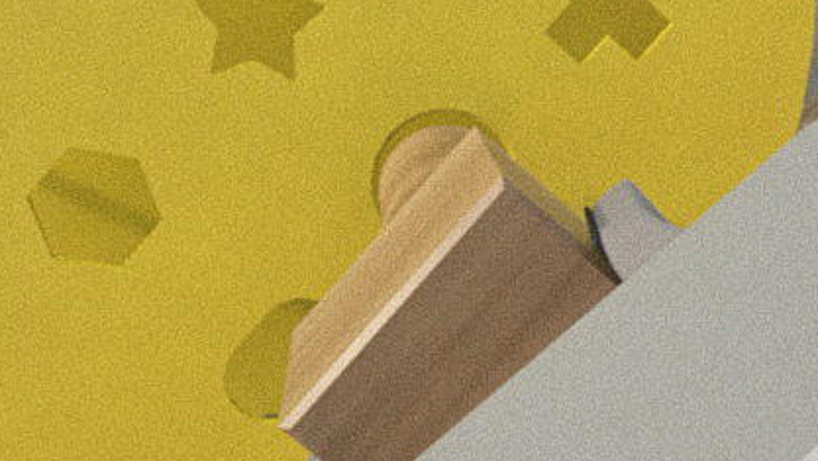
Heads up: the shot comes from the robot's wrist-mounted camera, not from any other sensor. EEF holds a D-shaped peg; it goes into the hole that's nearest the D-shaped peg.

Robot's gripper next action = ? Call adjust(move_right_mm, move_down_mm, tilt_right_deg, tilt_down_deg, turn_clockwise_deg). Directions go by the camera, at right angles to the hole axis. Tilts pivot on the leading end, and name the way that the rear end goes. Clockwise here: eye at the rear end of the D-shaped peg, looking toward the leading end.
adjust(0.4, -0.3, 0, 0, 0)

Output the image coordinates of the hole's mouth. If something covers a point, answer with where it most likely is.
[445, 181]

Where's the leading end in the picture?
[446, 190]

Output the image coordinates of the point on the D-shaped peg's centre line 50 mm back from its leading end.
[465, 252]

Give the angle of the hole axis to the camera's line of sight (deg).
12 deg

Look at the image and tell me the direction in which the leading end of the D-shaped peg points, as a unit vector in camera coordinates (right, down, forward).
[-0.10, -0.17, 0.98]

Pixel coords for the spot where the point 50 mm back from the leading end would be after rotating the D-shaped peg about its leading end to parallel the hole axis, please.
[465, 252]

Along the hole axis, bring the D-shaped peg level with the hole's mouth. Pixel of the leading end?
[443, 183]
